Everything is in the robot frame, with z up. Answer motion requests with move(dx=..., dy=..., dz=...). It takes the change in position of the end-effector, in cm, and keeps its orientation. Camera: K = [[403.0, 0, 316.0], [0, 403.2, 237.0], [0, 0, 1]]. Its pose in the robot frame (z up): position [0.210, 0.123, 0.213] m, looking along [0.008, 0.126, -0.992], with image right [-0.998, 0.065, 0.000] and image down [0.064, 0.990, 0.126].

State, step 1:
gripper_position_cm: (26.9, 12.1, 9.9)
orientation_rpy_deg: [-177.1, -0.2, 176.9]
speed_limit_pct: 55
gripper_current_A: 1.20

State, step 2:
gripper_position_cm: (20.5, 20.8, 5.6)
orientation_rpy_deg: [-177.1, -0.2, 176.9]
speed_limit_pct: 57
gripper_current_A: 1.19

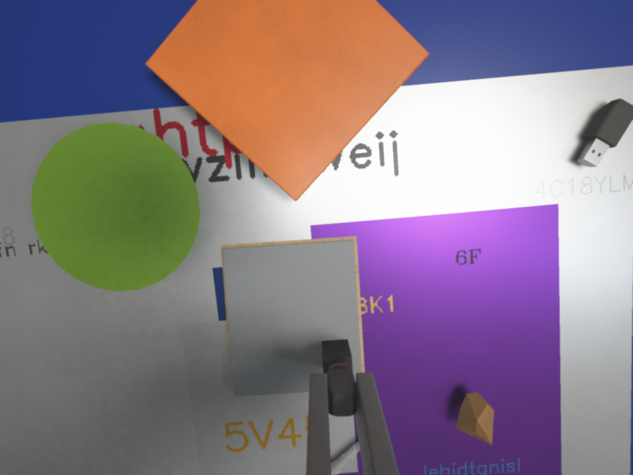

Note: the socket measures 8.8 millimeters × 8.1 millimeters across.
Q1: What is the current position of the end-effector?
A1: (20.5, 20.8, 5.6)
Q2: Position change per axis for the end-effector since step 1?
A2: (-6.4, 8.7, -4.3)
